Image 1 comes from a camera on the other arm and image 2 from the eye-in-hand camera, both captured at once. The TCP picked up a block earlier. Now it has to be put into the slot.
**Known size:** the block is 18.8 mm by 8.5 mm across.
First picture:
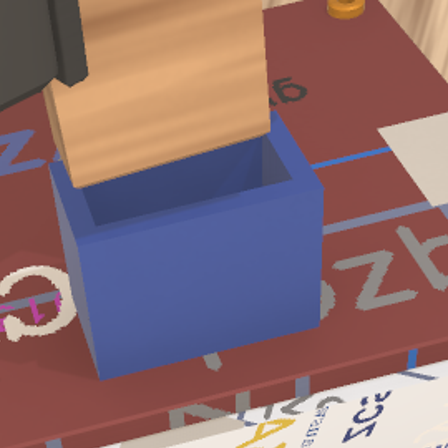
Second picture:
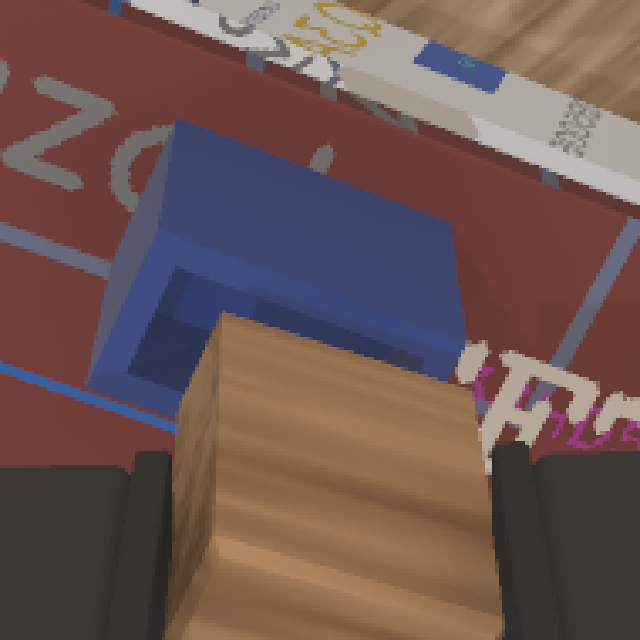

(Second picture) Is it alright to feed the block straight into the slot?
Not yet. Swing the block's back end 3° towards the camera, pivoting on its leading end. Shift the block 3.6 mm left and 2.1 mm away from the camera. Then push it straight in.

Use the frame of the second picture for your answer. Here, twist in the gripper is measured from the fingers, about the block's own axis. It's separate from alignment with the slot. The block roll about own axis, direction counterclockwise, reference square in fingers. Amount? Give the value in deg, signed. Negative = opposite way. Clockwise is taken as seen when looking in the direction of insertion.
-23
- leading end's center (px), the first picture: (160, 142)
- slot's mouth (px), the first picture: (181, 175)
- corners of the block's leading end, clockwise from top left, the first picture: (64, 148), (236, 99), (260, 136), (81, 188)
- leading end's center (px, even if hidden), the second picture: (325, 392)
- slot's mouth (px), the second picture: (276, 365)
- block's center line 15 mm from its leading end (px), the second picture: (332, 540)
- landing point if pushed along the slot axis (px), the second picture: (325, 341)
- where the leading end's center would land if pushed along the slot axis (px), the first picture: (166, 199)
